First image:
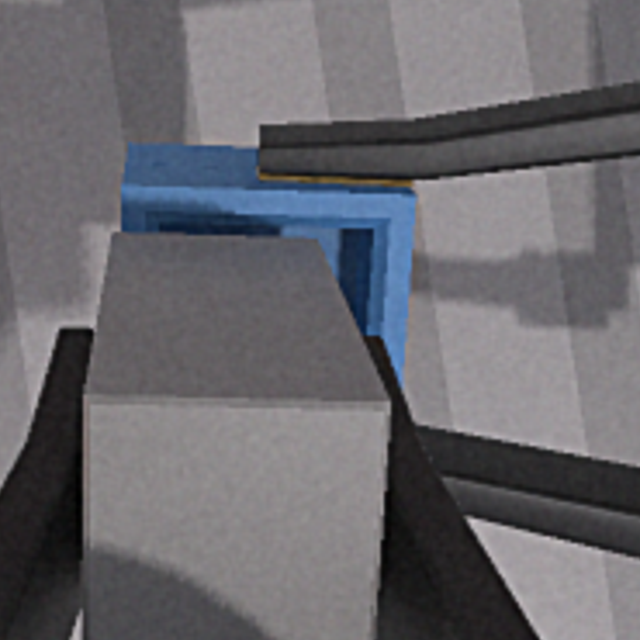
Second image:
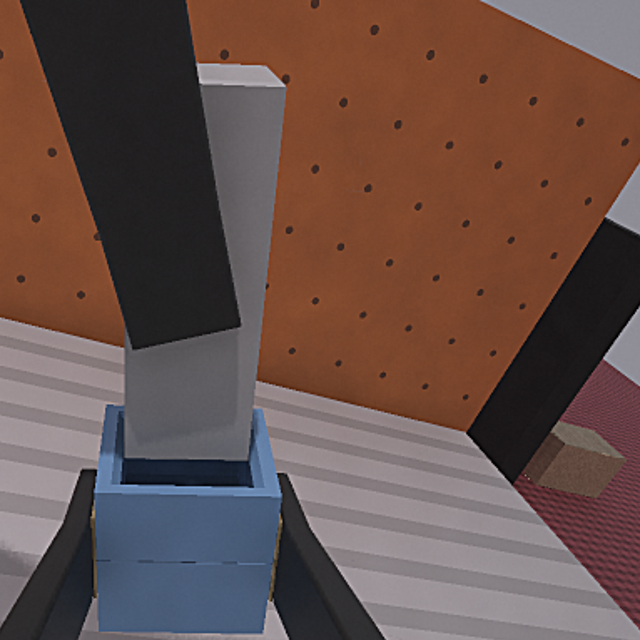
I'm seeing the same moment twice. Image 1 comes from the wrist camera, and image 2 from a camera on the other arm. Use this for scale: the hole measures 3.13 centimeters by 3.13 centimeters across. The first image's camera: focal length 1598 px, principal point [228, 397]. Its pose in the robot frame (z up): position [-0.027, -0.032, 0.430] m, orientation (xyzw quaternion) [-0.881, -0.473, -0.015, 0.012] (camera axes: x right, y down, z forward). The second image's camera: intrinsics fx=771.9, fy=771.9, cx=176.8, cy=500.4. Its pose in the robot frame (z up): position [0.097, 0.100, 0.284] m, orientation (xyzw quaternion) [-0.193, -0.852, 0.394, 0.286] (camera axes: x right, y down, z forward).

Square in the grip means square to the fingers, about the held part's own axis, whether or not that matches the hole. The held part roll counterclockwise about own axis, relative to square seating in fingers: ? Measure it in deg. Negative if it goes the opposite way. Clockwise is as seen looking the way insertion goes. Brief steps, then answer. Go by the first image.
Across its leading end, its midline runs from [115, 330] to [307, 335]
Square in the fingers, that would run from [115, 330] to [307, 336]
So it's rolled about 0°
Answer: 0
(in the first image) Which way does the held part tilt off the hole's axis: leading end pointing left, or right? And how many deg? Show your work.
Leading end at [211, 333]
50 mm back along its center line: [222, 442]
If it were straight, that would be at [222, 442]
The difference has a component of 0.0 px right
At about 8.54 px/mm, that's 0.0 / 8.54 = 0.0 mm
Its tail end leans asin(0.0 / 50) = 0° that way
Answer: 0°
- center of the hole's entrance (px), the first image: [262, 333]
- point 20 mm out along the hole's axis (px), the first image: [271, 371]
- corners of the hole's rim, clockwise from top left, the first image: [159, 224], [375, 231], [361, 436], [153, 431]
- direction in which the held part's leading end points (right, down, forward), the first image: [-0.04, -0.29, 0.96]
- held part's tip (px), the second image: [184, 431]
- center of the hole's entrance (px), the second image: [186, 446]
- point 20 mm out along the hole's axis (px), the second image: [190, 372]
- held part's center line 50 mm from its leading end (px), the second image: [194, 231]
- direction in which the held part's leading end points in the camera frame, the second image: [-0.04, 0.82, 0.57]
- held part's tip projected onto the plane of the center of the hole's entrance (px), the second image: [184, 431]
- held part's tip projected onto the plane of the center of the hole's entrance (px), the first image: [211, 333]
